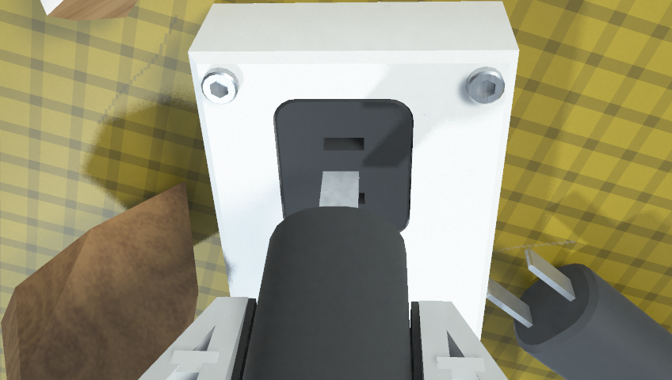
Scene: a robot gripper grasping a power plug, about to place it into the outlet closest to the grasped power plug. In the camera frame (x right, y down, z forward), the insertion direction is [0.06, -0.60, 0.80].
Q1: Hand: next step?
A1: It's lined up and straight, so slide it straight in.
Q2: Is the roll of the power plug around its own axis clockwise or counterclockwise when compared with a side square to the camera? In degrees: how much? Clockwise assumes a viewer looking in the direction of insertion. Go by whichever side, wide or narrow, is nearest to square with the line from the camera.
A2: Counterclockwise, 5 degrees
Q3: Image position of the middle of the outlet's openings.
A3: (344, 171)
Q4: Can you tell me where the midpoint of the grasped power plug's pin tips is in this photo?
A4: (342, 202)
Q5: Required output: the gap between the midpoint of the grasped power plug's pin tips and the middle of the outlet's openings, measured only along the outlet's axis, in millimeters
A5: 9.3 mm
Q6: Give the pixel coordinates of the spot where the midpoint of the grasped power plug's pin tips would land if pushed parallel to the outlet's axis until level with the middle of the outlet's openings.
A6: (344, 172)
